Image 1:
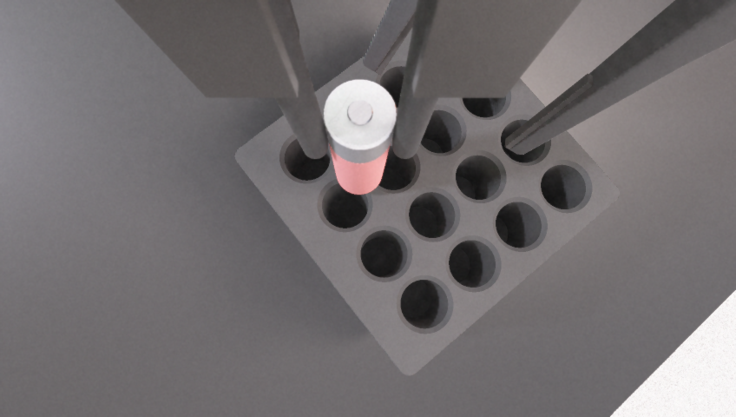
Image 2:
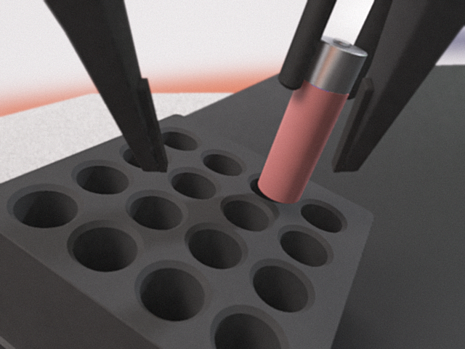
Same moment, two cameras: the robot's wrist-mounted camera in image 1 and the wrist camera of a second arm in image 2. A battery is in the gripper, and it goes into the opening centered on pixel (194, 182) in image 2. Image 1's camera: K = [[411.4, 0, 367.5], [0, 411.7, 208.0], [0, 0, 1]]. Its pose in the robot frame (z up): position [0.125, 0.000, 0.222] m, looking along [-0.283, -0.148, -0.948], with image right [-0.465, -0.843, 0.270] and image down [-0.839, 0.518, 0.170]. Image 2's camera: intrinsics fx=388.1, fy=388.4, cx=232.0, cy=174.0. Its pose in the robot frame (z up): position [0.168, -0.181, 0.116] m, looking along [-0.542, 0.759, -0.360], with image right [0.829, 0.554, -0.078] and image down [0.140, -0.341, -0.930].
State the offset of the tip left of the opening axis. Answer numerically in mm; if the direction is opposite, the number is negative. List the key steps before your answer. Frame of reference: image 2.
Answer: Tip at [278, 190], opening at [194, 182]
Gap along the axis ≈ 8.7 mm
Pushed straight in, it lands at [272, 204]
Its miss has a component of 80.8 px right
Scale that way ≈ 2.09 px/mm
Offset = 80.8 / 2.09 = 38.7 mm
Answer: -38.7
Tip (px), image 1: [359, 171]
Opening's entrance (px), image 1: [432, 214]
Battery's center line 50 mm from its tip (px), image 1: [359, 136]
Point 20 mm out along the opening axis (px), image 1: [441, 207]
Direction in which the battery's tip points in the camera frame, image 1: [-0.02, 0.15, 0.99]
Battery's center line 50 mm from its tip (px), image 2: [320, 92]
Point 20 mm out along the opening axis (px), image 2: [205, 146]
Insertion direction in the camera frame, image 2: [-0.28, 0.82, 0.51]
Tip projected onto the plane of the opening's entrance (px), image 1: [359, 176]
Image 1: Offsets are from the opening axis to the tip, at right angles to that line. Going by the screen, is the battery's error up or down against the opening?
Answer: The error is up on the screen.
